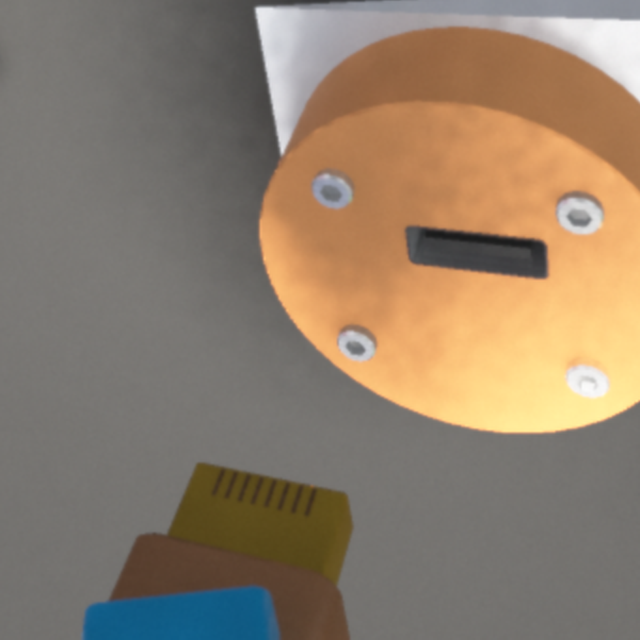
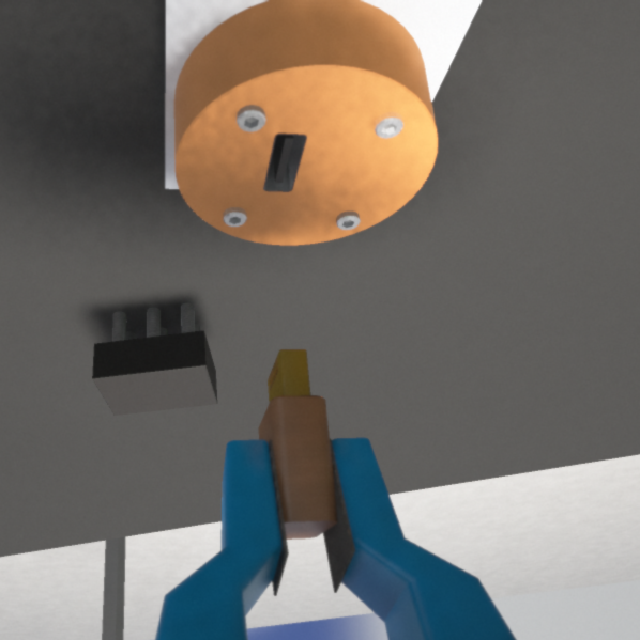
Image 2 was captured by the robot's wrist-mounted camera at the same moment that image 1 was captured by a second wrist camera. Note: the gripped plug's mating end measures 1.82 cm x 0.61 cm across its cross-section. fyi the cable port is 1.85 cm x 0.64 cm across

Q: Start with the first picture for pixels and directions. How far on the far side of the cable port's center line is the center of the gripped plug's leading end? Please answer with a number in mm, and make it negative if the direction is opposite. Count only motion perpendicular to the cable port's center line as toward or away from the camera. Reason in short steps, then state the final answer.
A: The first picture: leading end at x=274, y=493, cable port at x=475, y=252
The second picture: leading end at x=286, y=365, cable port at x=284, y=164
Let g be the gap along the axis, d the offset away from the first picture's camera, and s the offset to the right in the first picture
s ≈ -15.4 mm
In the first picture it looks 32.1 mm out along the axis: 0.68 g + 0.73 d + 0.05 s = 32.1
In the second picture it looks -3.2 mm across the axis (right is positive): 0.87 d + 0.5 s = -3.2
Solving: g = 42.8 mm, d = 5.2 mm
Answer: 5.2
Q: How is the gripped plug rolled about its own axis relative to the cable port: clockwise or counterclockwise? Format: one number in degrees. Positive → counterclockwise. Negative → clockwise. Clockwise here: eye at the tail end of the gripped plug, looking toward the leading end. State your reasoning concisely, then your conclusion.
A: Across its leading end, its midline runs from x=200, y=477 to x=351, y=510
Matched to the cable port, that would run from x=200, y=477 to x=351, y=510
So it's rolled about 0°
Answer: 0
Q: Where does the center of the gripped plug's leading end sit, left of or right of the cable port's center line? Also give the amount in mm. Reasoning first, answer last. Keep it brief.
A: Leading end at x=274, y=493, cable port at x=475, y=252
Gap along the axis ≈ 42.4 mm
Pushed straight in, it lands at x=361, y=241
Its miss has a component of 113.6 px left
Scale that way ≈ 7.37 px/mm
Offset = 113.6 / 7.37 = 15.4 mm
Answer: 15.4 mm left
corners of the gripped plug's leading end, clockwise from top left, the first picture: x=196, y=459, x=348, y=491, x=354, y=528, x=205, y=495
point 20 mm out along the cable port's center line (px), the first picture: x=451, y=362
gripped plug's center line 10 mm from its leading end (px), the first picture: x=245, y=573
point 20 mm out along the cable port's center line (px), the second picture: x=290, y=240
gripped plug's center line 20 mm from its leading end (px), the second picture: x=292, y=450
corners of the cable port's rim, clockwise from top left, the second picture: x=276, y=133, x=306, y=135, x=290, y=191, x=264, y=190
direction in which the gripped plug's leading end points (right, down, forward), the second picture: [-0.05, -0.94, 0.33]
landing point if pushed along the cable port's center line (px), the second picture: x=274, y=208
